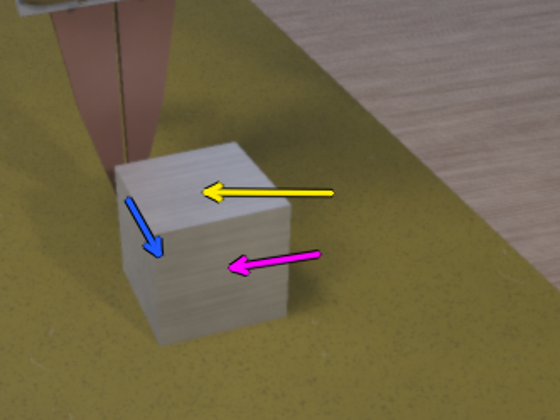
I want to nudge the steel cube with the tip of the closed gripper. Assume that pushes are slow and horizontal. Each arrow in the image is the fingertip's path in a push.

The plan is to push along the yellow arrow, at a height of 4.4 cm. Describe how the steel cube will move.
It slides, and turns counterclockwise by about 30° (seen from above).
